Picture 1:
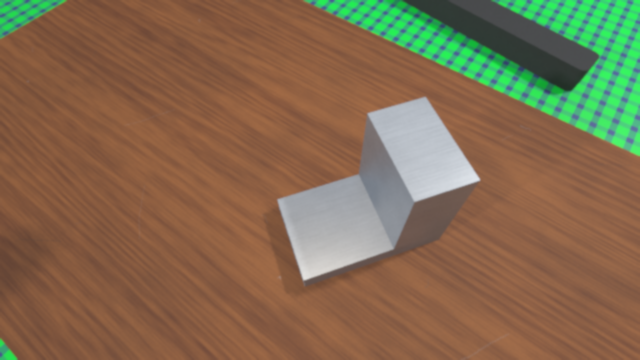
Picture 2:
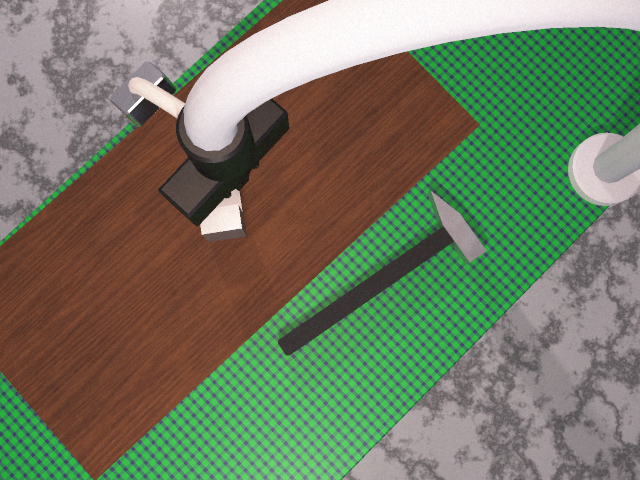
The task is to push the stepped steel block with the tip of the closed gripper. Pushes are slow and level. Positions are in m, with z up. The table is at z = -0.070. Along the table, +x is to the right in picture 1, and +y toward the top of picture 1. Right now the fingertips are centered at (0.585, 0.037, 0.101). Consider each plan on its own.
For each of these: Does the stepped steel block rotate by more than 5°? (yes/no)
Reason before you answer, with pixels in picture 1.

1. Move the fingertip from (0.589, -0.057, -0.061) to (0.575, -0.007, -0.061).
Center of mass: (388, 194)
Path: (358, 340) to (327, 239)
Looking along the push, its line passes 0.034 m left of the center of mass.
Pushing on the left turns it clockwise.
Answer: yes

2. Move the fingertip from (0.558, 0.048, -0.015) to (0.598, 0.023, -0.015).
Center of mass: (388, 194)
Path: (293, 99) to (378, 139)
Looking along the push, its line passes 0.007 m left of the center of mass.
Pushing on the left turns it clockwise.
Answer: yes
